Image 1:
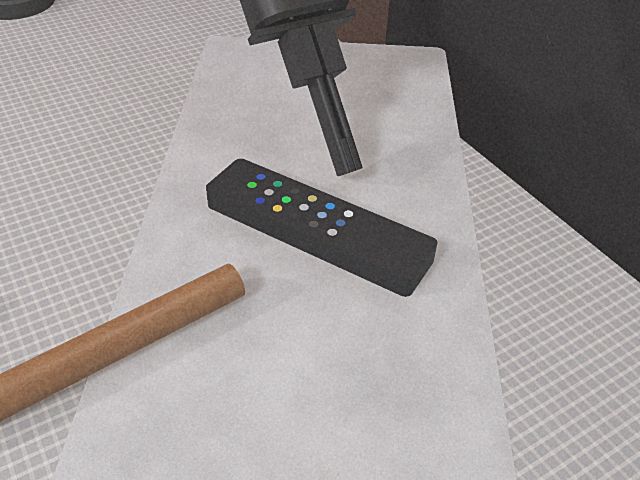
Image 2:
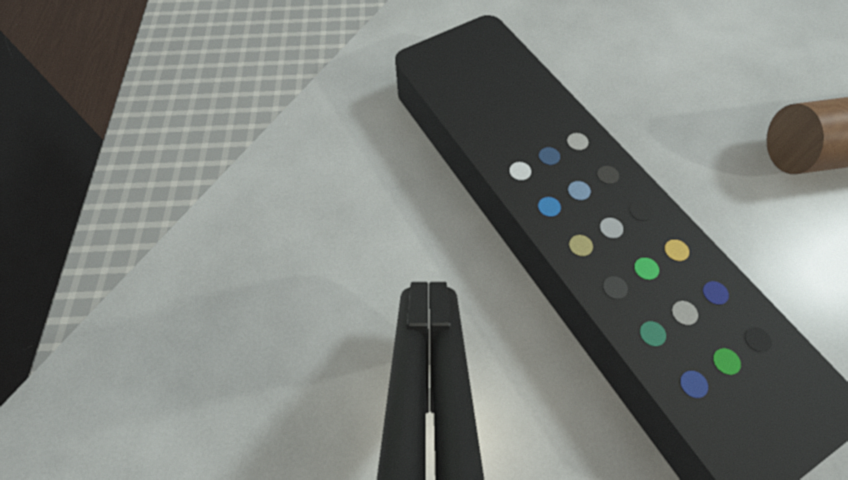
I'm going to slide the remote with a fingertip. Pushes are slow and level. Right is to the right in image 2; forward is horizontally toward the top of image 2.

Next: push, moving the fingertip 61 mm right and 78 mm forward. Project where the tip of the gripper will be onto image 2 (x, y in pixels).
(591, 116)

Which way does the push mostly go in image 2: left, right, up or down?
up

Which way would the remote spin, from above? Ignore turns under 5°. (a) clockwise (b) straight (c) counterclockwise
a

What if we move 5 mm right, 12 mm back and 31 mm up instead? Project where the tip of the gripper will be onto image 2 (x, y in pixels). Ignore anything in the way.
(450, 327)

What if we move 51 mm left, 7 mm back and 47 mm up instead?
(184, 282)

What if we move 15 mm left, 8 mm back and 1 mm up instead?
(377, 344)

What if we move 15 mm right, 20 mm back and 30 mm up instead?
(496, 362)

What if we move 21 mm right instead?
(499, 320)
